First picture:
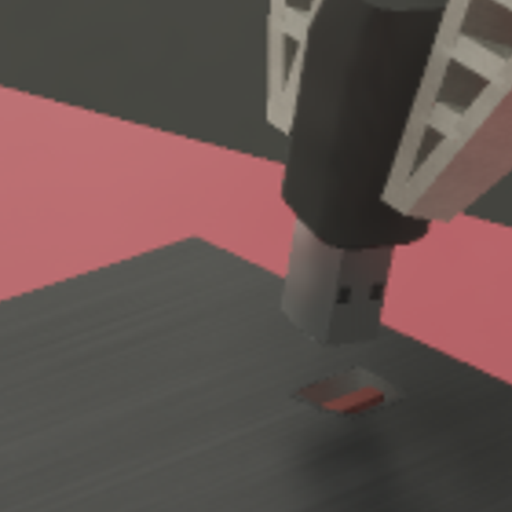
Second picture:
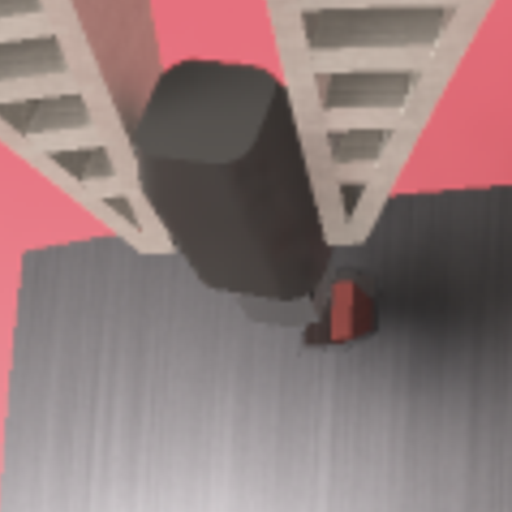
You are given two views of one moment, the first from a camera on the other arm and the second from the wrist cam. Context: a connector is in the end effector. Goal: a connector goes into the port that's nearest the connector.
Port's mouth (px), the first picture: [351, 392]
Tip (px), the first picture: [333, 325]
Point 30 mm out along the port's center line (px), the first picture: [344, 100]
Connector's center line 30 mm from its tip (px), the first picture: [385, 43]
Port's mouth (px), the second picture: [339, 307]
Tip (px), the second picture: [294, 292]
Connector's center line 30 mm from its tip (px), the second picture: [222, 145]
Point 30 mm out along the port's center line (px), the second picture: [213, 202]
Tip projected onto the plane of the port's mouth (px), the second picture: [318, 310]
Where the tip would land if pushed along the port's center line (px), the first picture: [334, 384]
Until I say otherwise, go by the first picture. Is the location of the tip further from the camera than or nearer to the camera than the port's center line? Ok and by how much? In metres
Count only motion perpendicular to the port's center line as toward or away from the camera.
Further, 0.002 m
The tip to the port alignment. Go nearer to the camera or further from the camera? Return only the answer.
Nearer
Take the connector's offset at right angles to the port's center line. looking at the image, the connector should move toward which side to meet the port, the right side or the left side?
the right side
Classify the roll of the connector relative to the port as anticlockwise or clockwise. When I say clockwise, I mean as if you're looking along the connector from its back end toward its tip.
Clockwise
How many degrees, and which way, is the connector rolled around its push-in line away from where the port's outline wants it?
12° clockwise.
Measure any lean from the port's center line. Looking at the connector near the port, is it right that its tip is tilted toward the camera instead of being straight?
No
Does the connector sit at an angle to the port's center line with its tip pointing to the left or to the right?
Left
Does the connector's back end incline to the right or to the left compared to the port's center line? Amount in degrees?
Right, 10 deg
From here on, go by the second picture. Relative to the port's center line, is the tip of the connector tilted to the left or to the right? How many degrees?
Left, 11 deg
